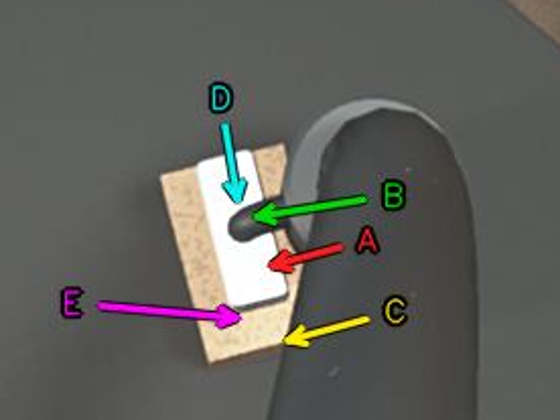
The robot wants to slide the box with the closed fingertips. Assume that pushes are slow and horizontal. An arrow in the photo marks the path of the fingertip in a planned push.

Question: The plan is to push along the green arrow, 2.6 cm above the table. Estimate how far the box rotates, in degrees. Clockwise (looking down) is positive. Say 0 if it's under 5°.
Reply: -12
